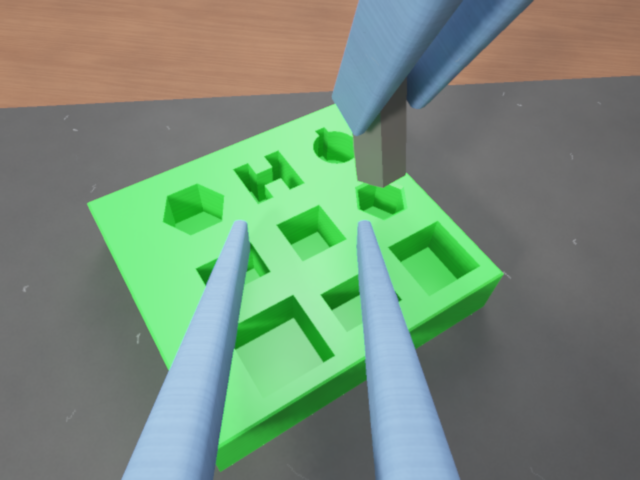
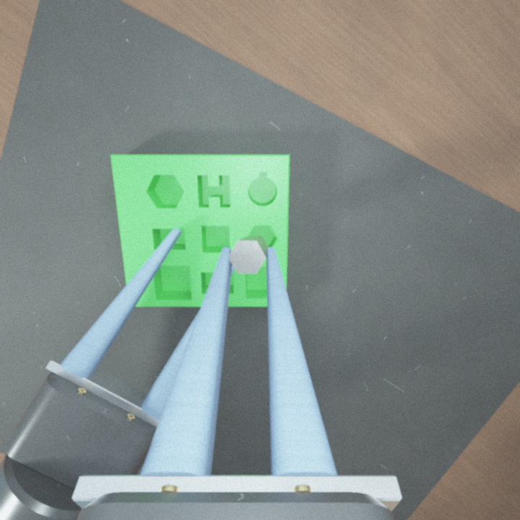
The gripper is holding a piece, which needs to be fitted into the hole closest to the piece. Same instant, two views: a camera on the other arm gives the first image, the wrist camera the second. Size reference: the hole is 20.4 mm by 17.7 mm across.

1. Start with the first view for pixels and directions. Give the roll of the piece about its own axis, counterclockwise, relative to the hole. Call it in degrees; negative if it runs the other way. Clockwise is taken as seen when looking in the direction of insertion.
0
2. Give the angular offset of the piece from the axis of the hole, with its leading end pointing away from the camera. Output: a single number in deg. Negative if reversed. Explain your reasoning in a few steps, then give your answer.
If it were straight, the piece would be seen about 44° from end-on
It's seen about 48° from end-on
Its back end leans 48 - 44 = 4° away from the camera, so its leading end points towards the camera
Answer: -4
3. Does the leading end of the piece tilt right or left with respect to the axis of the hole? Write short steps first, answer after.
Leading end at [379, 168]
20 mm back along its center line: [377, 123]
If it were straight, that would be at [387, 126]
The difference has a component of 10.4 px left
At about 3.07 px/mm, that's 10.4 / 3.07 = 3.4 mm
Its back end leans asin(3.4 / 20) = 10° that way, so its leading end points right
Answer: Right
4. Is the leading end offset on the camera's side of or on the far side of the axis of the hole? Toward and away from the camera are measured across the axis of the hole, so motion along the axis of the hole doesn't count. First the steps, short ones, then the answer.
The first view: leading end at [379, 168], hole at [381, 197]
The second view: leading end at [254, 249], hole at [262, 239]
Let g be the gap along the axis, d the offset away from the first view's camera, and s the offset to the right in the first view
s ≈ -2.6 mm
In the first view it looks 9.9 mm out along the axis: 0.65 g + 0.76 d + 0.01 s = 9.9
In the second view it looks 6.2 mm out along the axis: 0.23 g - 0.67 d + 0.71 s = 6.2
Solving: g = 20.9 mm, d = -4.8 mm
Answer: Camera's side
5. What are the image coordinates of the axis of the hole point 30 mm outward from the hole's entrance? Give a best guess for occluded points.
[392, 142]
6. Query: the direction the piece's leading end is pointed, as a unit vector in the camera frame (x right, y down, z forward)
[0.12, 0.65, 0.75]
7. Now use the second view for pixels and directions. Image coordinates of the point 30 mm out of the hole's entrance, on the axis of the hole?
[262, 250]
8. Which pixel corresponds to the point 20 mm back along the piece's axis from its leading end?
[251, 252]
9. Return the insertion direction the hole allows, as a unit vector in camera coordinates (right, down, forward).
[0.00, -0.29, 0.96]
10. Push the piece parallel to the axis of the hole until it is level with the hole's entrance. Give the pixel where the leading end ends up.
[255, 241]
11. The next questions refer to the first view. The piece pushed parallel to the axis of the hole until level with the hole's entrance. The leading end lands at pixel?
[372, 205]
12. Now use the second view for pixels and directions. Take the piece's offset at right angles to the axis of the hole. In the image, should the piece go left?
No
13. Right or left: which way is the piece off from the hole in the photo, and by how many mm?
Left, 5.3 mm
